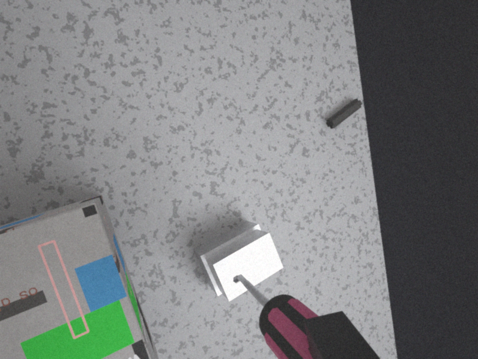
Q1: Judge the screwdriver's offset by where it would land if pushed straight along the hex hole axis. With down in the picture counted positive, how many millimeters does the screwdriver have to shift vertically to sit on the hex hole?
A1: 5.1 mm

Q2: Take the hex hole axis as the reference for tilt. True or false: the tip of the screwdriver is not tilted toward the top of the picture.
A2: False

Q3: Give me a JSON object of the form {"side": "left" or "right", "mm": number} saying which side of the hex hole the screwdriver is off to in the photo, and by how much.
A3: {"side": "left", "mm": 2.6}

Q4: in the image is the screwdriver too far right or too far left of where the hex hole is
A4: too far left

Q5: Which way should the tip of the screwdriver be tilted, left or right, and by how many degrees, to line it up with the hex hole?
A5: Left, 2 degrees
